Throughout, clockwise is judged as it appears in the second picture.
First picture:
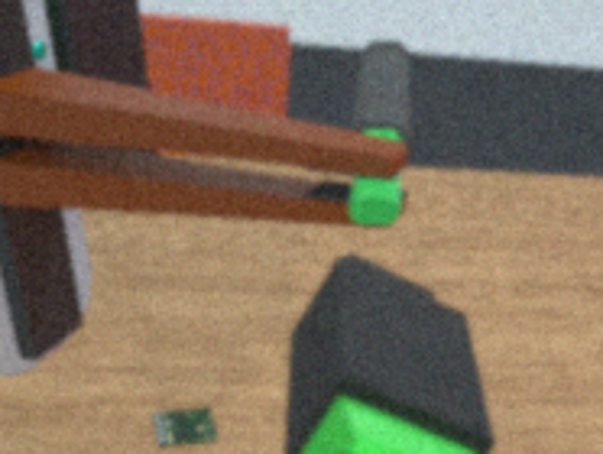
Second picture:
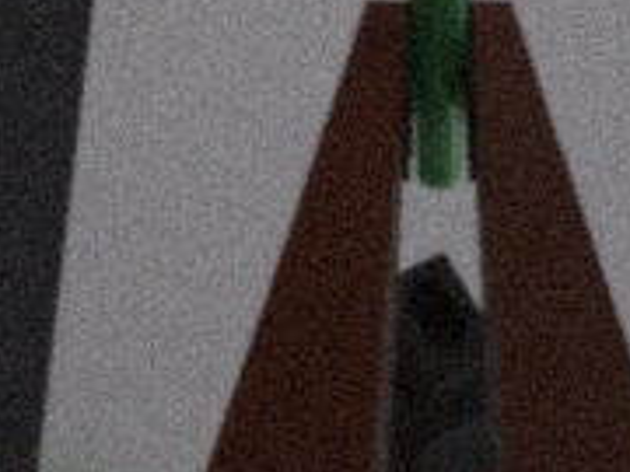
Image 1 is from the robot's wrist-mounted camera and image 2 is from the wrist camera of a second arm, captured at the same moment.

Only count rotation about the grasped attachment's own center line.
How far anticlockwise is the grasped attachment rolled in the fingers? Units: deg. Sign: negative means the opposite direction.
30

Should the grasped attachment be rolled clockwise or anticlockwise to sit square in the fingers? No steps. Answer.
Clockwise
